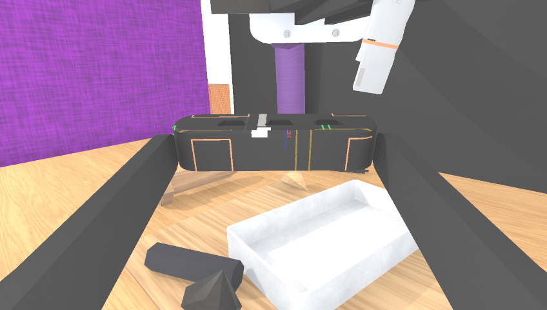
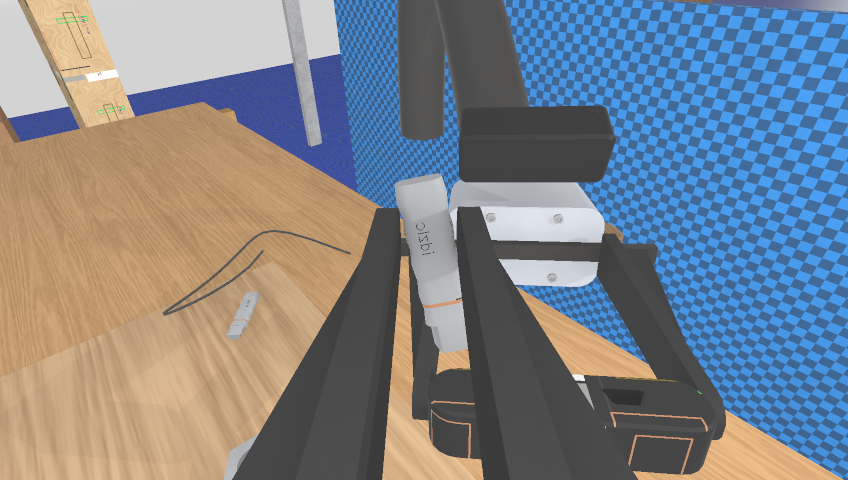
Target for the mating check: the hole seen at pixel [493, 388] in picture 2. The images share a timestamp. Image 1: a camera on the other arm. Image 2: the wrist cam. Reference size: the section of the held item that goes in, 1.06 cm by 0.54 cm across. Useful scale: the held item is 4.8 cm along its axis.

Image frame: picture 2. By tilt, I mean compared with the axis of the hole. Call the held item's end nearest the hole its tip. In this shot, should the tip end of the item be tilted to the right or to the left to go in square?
It should be tilted to the left.

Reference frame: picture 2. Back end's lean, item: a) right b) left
b

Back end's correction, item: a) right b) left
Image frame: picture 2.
a

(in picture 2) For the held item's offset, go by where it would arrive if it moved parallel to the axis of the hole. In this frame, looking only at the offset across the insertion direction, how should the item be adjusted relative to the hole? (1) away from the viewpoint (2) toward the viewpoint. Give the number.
2

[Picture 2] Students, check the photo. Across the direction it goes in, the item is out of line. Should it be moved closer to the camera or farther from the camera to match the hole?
Closer

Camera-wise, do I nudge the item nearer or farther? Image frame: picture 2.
nearer

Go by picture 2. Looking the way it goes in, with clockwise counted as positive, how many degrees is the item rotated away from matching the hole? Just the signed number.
-6

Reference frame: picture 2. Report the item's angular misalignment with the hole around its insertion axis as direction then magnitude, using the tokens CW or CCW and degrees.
CCW 6

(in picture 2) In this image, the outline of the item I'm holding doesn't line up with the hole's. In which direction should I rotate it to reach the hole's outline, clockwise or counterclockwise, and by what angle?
Clockwise, 6°.

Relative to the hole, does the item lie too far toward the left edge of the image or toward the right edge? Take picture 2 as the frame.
It lies too far toward the left edge.

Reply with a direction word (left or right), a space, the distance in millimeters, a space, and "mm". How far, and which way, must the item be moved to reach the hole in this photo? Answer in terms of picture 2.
right 11 mm

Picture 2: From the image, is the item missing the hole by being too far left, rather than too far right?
Yes
